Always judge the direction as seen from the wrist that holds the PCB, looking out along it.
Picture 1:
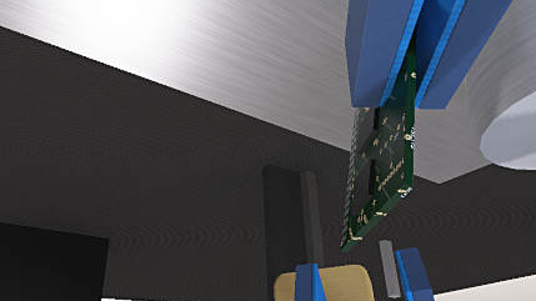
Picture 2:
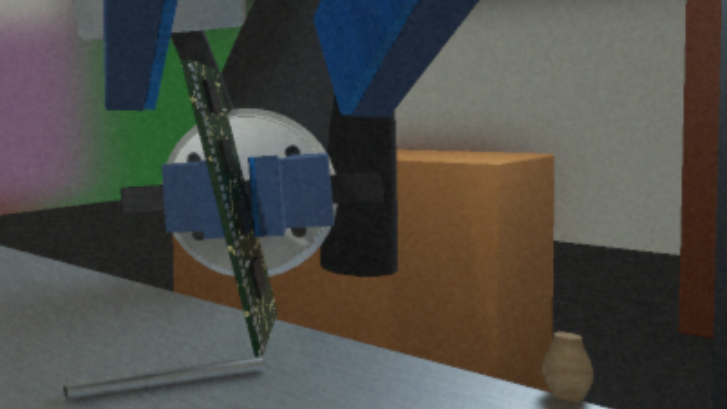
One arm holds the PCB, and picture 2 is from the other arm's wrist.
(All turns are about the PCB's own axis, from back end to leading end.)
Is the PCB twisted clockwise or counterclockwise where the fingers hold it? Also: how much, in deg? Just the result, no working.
clockwise, 9°
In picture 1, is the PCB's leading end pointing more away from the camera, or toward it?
away
